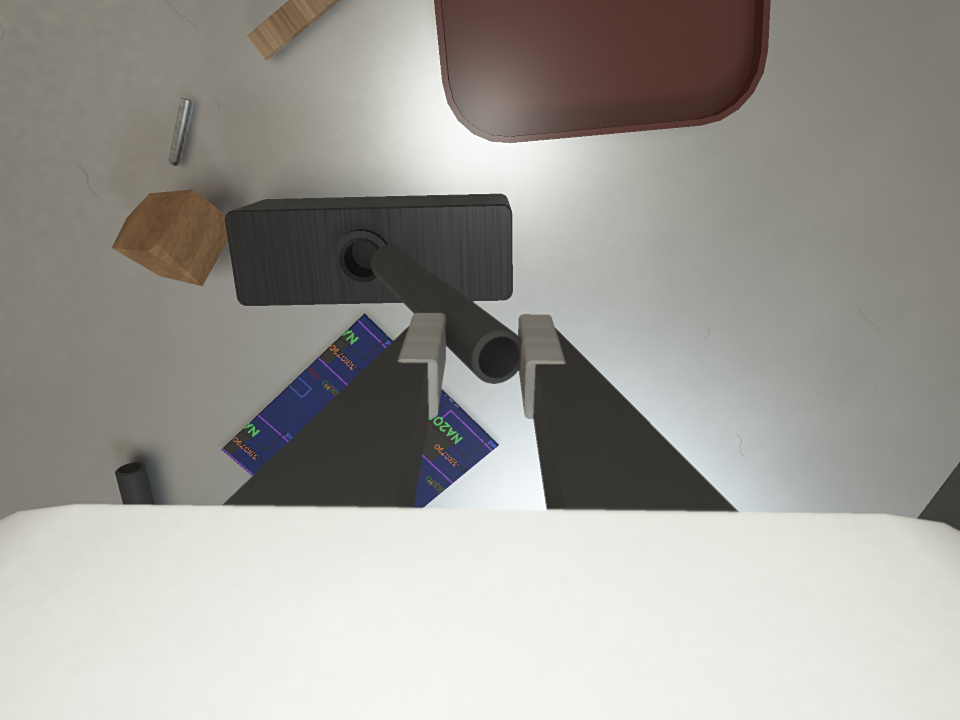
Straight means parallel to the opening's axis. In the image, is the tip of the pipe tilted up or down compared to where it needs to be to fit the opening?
up

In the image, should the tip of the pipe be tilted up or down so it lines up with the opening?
down

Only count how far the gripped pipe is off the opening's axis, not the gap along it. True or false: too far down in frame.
False

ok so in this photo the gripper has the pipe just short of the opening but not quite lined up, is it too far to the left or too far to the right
too far to the right

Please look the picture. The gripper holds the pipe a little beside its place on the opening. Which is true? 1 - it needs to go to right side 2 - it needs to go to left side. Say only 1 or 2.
2

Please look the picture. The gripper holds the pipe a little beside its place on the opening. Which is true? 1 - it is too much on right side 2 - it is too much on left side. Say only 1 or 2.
1

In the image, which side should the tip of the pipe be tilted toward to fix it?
Right
